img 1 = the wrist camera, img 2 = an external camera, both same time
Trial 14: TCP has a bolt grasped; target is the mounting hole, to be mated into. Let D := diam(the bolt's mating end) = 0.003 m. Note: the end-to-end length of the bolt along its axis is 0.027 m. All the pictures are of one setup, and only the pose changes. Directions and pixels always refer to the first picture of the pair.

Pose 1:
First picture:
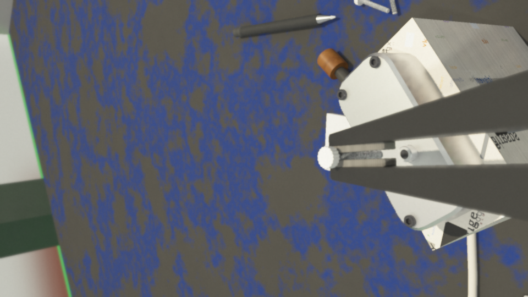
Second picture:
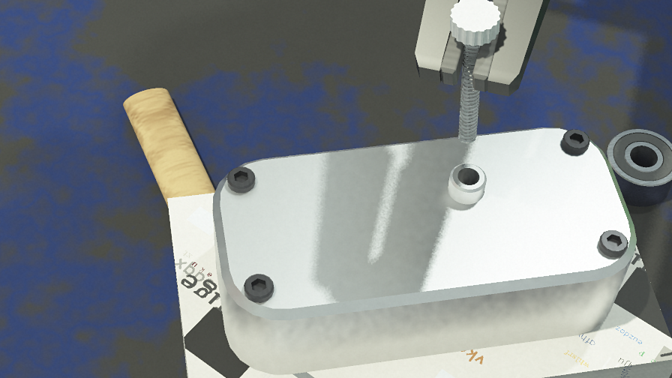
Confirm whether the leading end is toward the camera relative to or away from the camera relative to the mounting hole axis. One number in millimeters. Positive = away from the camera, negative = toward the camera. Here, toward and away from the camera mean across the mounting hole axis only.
1.4

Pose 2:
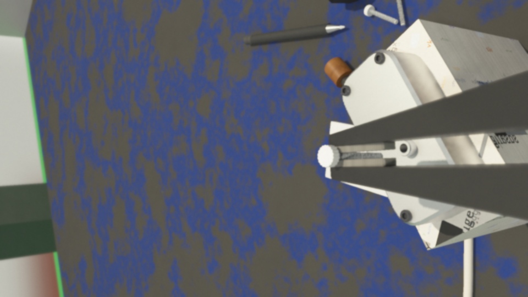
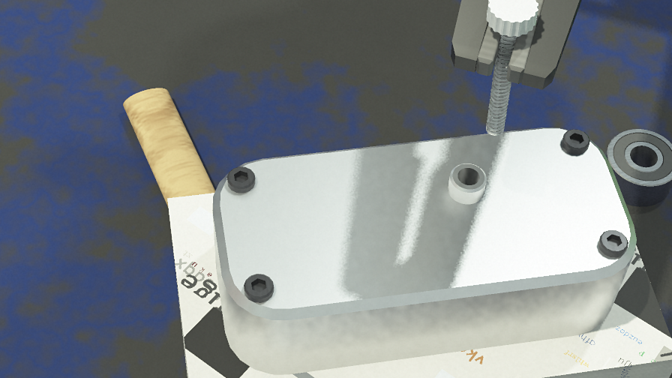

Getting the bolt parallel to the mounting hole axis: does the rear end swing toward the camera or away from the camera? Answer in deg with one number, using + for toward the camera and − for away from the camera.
-0.4

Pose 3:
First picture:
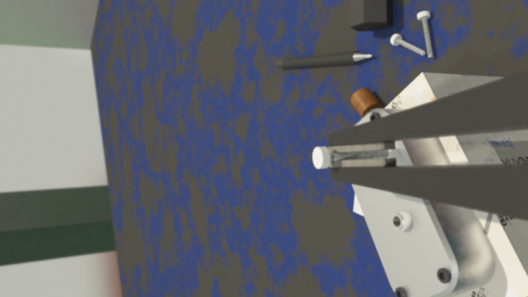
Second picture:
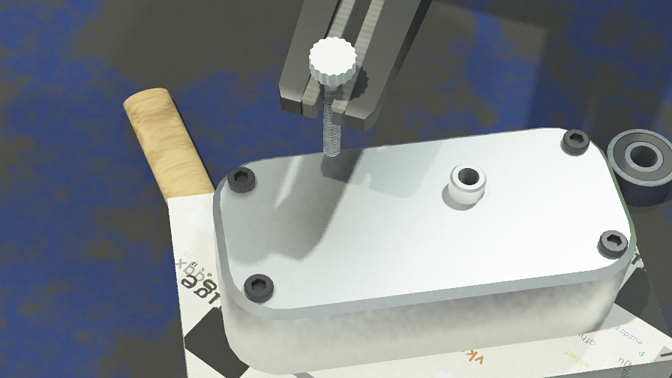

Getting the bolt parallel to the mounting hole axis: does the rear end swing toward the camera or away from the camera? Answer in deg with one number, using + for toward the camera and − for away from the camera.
7.4

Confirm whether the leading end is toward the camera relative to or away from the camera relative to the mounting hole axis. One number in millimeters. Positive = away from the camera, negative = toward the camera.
0.2

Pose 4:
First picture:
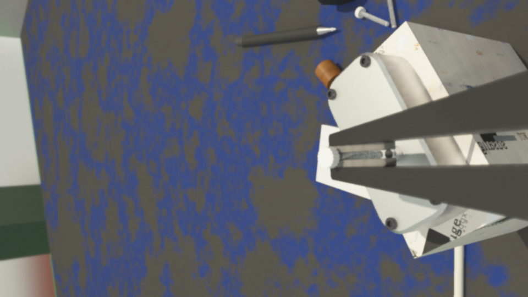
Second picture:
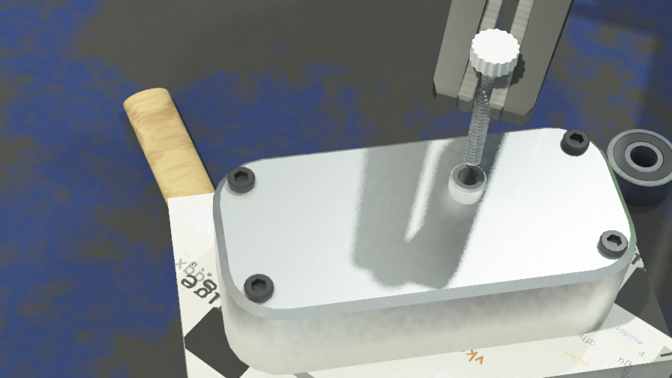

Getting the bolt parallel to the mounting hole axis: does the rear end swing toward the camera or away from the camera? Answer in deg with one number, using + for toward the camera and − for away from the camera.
0.0

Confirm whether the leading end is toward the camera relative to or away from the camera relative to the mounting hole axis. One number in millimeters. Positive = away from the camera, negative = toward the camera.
0.0

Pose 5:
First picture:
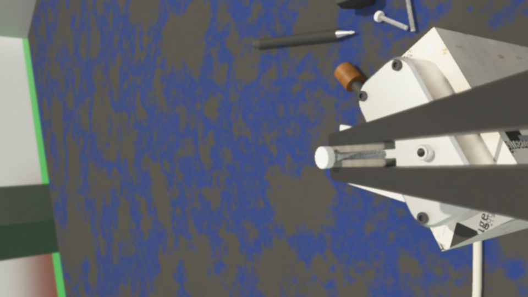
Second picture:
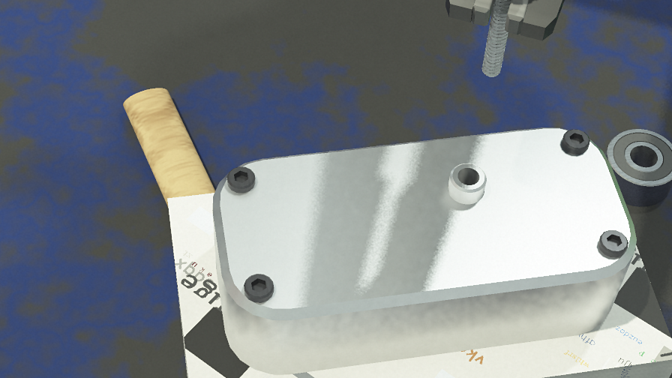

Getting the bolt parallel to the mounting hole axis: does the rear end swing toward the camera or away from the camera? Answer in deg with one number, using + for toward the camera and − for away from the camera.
7.5

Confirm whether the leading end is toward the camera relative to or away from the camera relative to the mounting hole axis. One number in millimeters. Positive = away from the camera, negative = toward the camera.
-2.0
